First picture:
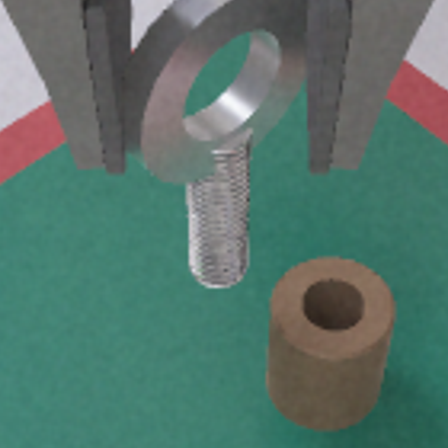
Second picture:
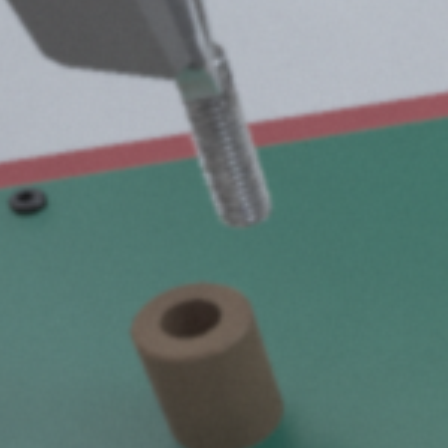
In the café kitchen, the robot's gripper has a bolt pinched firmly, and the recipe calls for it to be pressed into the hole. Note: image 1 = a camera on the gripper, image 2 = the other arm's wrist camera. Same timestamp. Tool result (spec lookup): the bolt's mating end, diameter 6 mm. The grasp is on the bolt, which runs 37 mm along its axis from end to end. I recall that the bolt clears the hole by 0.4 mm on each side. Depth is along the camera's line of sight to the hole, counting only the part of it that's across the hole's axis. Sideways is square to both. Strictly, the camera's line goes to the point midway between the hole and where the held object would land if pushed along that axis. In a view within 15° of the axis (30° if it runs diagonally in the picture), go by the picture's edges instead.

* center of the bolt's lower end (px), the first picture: (218, 266)
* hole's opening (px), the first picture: (333, 304)
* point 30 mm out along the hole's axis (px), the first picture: (359, 106)
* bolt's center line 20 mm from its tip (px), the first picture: (218, 131)
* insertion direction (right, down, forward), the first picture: [0.00, 0.46, 0.89]
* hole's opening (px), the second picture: (190, 318)
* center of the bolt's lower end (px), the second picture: (245, 213)
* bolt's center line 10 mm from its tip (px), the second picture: (222, 139)
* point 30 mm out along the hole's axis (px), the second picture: (103, 86)
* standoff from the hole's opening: 6.4 mm
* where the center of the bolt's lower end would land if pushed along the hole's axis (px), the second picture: (259, 257)
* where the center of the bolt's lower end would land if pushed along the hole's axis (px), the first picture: (218, 302)
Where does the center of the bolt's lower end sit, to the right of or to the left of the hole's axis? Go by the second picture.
right
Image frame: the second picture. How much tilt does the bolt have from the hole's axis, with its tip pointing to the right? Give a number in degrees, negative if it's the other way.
0
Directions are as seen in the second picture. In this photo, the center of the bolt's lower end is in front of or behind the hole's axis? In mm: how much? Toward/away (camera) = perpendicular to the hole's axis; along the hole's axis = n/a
behind, 7.8 mm
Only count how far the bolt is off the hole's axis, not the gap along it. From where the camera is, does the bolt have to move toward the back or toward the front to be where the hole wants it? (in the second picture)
front
